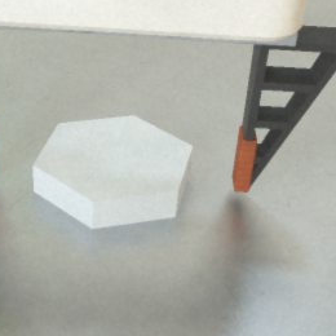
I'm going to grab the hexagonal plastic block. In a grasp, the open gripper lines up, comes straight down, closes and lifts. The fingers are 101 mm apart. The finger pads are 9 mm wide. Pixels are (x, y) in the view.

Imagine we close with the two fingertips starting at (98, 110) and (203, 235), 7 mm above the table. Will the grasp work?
Yes.
